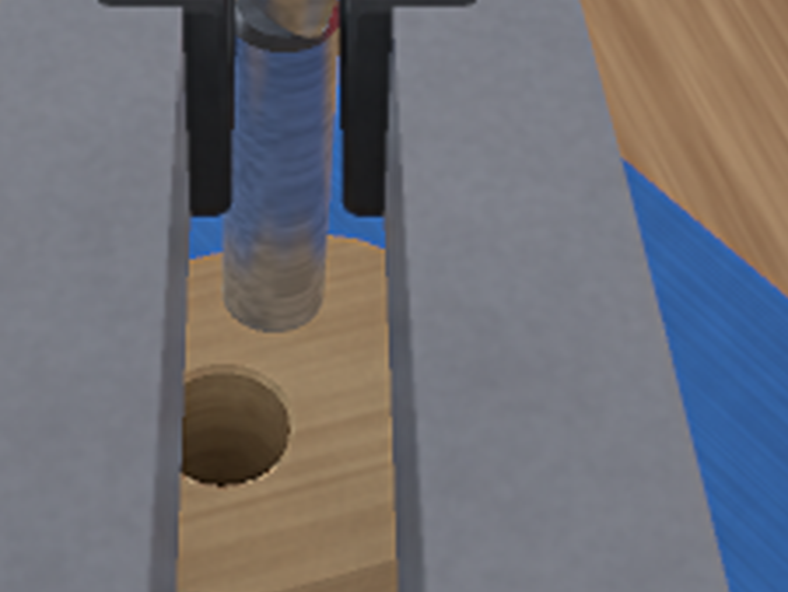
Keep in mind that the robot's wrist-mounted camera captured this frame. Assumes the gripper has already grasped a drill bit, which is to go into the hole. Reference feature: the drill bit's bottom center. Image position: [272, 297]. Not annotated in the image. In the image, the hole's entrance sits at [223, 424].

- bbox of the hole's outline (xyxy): [156, 369, 290, 482]
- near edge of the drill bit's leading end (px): [272, 331]
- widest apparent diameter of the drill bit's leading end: 82 px
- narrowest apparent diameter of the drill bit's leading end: 65 px
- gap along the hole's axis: 7.5 mm
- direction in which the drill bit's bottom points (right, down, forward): [-0.03, 0.76, 0.65]
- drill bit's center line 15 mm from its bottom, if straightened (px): [277, 159]
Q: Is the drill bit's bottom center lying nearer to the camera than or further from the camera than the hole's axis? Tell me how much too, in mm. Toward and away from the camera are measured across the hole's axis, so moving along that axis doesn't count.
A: 5.8 mm further
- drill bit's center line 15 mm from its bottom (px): [277, 159]
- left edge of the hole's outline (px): [156, 422]
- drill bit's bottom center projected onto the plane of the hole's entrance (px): [270, 361]
